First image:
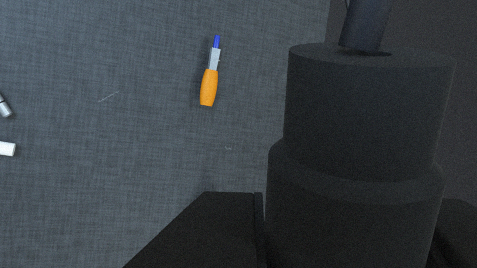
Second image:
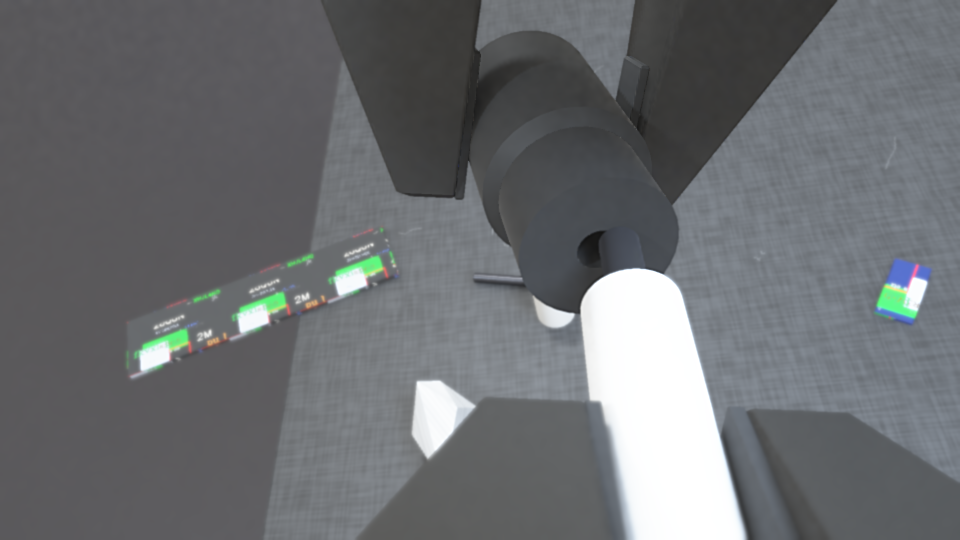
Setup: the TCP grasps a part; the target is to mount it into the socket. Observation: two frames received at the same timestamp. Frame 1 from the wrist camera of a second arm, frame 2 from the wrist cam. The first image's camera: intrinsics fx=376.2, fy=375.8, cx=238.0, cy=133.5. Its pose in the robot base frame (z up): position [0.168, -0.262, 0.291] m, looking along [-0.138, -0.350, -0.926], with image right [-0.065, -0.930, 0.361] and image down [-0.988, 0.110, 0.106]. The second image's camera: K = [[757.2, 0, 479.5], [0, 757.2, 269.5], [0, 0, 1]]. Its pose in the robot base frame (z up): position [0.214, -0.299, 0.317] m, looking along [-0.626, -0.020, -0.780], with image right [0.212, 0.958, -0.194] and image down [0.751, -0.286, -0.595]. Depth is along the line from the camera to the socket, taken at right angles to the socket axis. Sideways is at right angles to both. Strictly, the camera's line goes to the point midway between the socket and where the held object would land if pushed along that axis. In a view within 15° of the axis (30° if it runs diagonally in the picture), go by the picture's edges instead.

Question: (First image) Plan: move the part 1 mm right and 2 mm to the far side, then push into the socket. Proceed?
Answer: No. Tilt the part's back end 8.8 deg left and 7.0 deg to the near side, pivoting on its tip. Then make that move, and push it straight in.

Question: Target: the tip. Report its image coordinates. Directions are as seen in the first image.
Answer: (357, 49)

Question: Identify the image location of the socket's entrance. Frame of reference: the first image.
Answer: (367, 52)

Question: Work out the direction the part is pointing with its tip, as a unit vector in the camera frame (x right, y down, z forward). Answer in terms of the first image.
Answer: [-0.21, 0.94, 0.29]

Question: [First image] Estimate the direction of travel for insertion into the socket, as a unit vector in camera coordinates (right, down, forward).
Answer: [-0.02, 0.93, 0.36]

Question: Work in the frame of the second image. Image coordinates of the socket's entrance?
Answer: (599, 250)

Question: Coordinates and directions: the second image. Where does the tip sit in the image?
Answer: (618, 242)

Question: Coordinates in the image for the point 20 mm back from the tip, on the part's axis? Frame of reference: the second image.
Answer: (648, 403)

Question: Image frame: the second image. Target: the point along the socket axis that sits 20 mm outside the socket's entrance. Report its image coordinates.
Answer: (675, 400)

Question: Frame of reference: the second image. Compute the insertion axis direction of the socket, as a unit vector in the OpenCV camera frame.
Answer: [-0.16, -0.58, 0.80]

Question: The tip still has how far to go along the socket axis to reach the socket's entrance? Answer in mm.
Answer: 0 mm

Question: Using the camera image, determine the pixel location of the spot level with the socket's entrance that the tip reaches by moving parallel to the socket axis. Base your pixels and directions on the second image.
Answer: (617, 239)

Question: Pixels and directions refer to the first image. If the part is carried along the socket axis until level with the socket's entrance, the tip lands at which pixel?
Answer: (356, 54)
